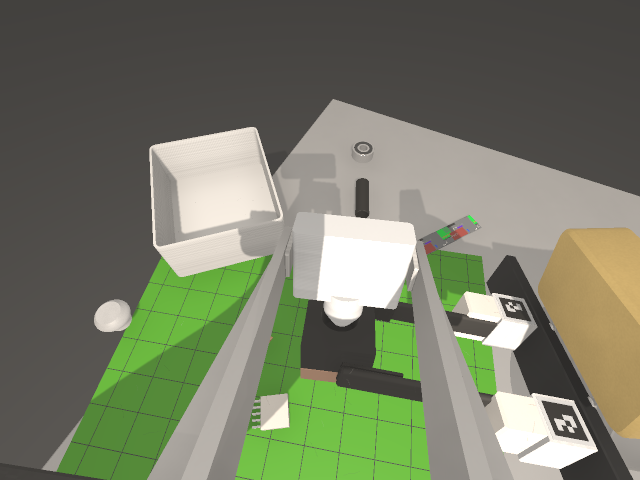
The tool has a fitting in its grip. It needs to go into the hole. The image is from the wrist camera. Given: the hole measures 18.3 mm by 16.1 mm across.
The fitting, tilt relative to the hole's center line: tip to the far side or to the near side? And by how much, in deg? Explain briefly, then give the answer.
Tip at (341, 318)
30 mm back along its center line: (349, 258)
If it were straight, that would be at (349, 259)
The difference has a component of 0.5 px to the far side
At about 2.14 px/mm, that's 0.5 / 2.14 = 0.2 mm
Its rear end leans asin(0.2 / 30) = 0° that way
Answer: 0°
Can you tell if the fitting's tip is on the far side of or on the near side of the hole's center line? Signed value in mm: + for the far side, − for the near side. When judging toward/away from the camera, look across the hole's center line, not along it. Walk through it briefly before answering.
Tip at (341, 318), hole at (340, 314)
Gap along the axis ≈ 8.4 mm
Pushed straight in, it lands at (339, 331)
Its miss has a component of 16.3 px to the near side
Scale that way ≈ 2.07 px/mm
Offset = 16.3 / 2.07 = 7.9 mm
Answer: -7.9
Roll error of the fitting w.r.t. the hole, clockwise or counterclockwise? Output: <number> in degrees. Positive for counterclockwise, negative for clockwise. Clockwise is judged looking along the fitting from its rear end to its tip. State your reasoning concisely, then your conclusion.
Across its tip, its midline runs from (331, 316) to (351, 319)
Matched to the hole, that would run from (331, 316) to (351, 319)
So it's rolled about 0°
Answer: 0
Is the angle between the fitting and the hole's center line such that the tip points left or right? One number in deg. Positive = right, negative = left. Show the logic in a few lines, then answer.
Tip at (341, 318)
30 mm back along its center line: (349, 258)
If it were straight, that would be at (349, 259)
The difference has a component of 0.5 px right
At about 3.18 px/mm, that's 0.5 / 3.18 = 0.2 mm
Its rear end leans asin(0.2 / 30) = 0° that way
Answer: 0
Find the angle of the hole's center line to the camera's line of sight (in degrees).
38°
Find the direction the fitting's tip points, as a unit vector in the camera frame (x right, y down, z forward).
[-0.05, 0.77, 0.63]
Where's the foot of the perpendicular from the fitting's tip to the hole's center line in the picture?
(342, 301)
